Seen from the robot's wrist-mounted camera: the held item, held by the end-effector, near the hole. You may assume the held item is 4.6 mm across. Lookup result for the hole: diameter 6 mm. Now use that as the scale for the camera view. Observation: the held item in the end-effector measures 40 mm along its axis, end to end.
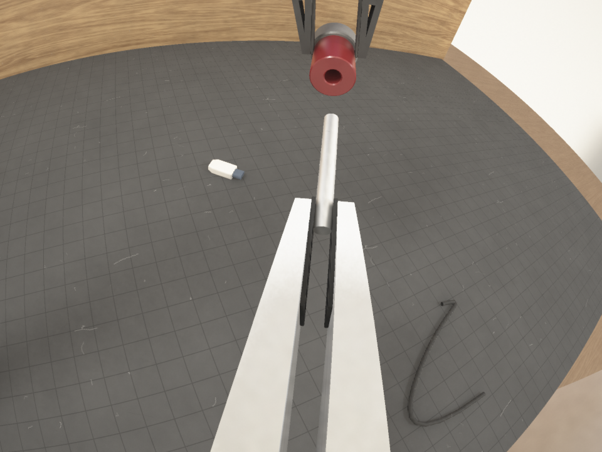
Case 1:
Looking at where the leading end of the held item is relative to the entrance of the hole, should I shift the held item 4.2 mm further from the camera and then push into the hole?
No. That move goes the wrong way. Tilt the held item's back end 6 deg nearer to the camera, pivoting on its leading end. Move the held item 4.2 mm nearer to the camera. Then slide it straight in.
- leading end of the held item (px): (331,118)
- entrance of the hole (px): (332,77)
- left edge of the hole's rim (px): (324,76)
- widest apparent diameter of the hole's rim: 17 px
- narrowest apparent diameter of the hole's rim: 14 px
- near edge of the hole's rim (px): (333,70)
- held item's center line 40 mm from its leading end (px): (322,230)
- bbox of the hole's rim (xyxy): [324, 70, 341, 84]
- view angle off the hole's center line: 29 deg
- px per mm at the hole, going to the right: 2.8
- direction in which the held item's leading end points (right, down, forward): [0.11, -0.87, 0.48]
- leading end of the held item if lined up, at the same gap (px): (330,108)
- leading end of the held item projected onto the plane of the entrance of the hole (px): (333,87)
